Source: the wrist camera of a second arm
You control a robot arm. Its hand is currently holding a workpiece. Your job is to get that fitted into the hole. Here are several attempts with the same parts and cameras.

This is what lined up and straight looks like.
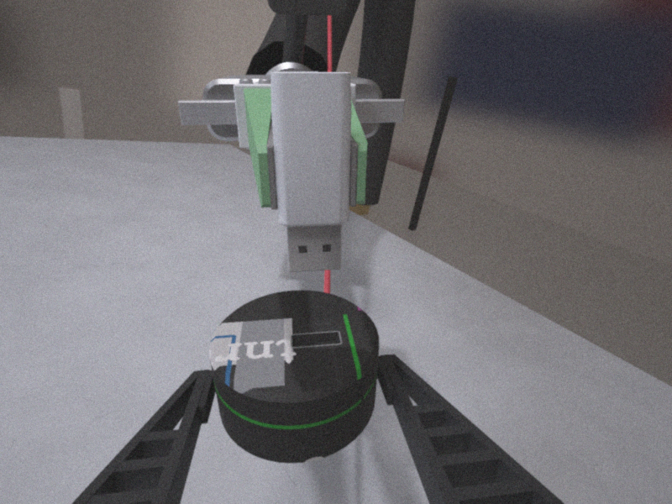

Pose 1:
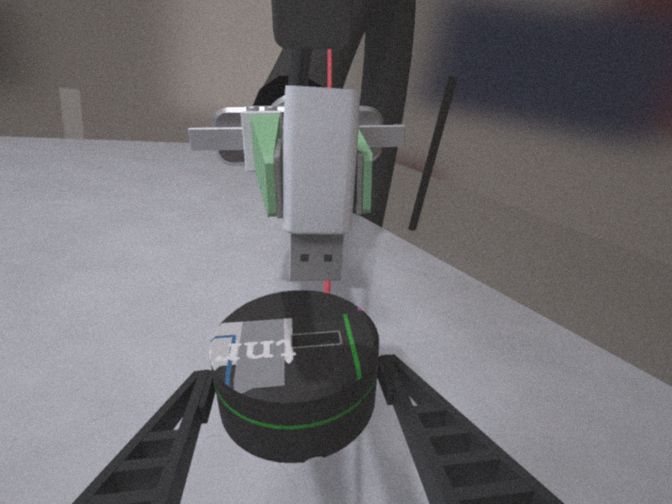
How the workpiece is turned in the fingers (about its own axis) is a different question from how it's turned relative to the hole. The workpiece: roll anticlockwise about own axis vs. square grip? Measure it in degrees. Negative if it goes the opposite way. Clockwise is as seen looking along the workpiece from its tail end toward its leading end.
0
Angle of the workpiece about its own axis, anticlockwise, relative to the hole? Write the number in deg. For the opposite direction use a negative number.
-1
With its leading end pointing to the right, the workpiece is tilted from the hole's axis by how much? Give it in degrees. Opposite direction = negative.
-3
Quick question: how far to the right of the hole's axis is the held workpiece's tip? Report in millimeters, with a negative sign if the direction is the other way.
0
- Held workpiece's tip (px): [314, 276]
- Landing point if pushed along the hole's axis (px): [316, 339]
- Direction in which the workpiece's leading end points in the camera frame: [-0.05, 0.94, 0.35]
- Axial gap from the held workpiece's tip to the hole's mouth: 19 mm

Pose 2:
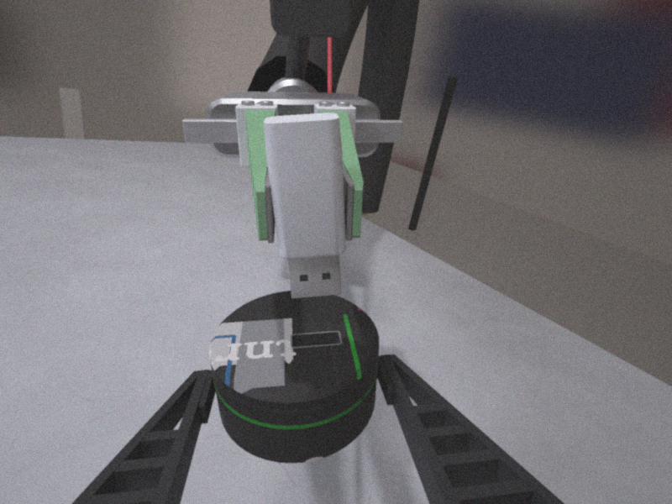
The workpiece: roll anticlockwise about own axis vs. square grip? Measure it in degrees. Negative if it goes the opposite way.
-2
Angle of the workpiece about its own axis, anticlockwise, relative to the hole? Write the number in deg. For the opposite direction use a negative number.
-3
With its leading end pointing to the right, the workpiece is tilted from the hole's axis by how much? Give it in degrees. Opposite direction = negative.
3
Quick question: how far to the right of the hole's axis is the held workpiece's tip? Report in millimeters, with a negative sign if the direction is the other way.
0
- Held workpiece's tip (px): [316, 291]
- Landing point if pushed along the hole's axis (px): [317, 335]
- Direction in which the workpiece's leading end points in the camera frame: [0.05, 0.88, 0.47]
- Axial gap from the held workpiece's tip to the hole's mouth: 13 mm

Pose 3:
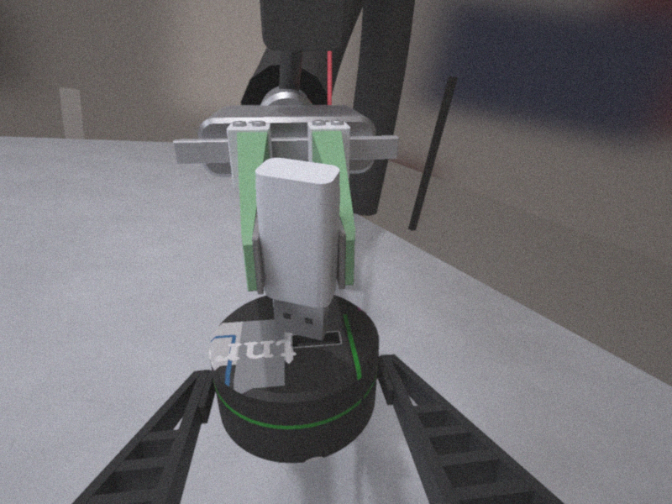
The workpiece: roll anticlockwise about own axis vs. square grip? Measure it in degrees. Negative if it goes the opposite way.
-22
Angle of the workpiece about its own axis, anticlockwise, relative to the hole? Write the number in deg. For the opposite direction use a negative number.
-22
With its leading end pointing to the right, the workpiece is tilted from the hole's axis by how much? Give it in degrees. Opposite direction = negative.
-1
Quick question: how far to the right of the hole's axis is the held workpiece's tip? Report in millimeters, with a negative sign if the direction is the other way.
-4
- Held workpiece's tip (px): [301, 329]
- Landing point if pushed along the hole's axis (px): [302, 348]
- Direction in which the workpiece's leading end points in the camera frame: [-0.03, 0.82, 0.57]
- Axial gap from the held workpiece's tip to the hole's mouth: 6 mm

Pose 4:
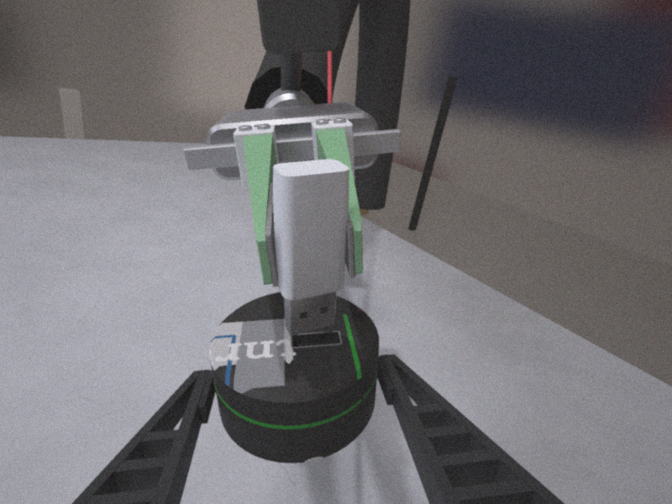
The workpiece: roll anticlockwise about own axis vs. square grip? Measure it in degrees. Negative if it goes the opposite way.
17
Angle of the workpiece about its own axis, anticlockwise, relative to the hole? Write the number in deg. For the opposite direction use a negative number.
17
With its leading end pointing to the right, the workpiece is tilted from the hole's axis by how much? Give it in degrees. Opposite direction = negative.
-2
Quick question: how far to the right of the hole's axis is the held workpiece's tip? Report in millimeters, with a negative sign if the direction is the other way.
-1
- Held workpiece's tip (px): [310, 325]
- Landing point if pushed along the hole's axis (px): [310, 338]
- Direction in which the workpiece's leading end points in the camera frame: [-0.04, 0.87, 0.49]
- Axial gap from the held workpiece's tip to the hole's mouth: 4 mm

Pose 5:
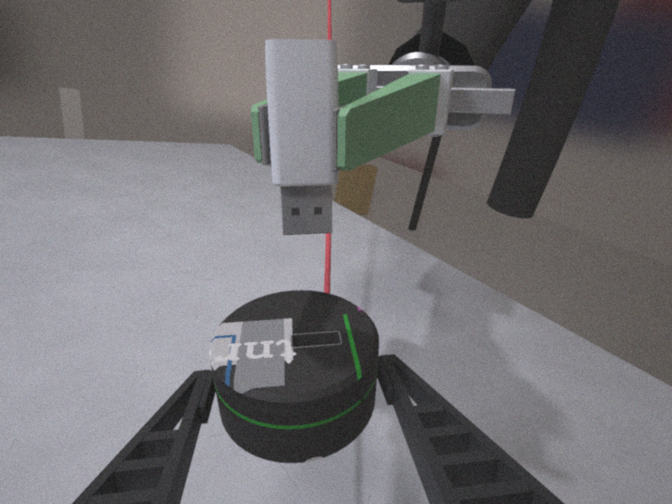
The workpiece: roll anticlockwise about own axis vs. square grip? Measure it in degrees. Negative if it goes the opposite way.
26
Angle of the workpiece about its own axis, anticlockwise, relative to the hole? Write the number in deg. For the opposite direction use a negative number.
1
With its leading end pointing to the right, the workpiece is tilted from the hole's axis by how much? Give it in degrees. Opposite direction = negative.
0
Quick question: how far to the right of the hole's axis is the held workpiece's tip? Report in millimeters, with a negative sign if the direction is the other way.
-2
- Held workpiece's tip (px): [307, 231]
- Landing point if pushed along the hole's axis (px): [309, 321]
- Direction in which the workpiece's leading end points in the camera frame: [0.01, 0.94, 0.33]
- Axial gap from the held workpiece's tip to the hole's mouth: 27 mm
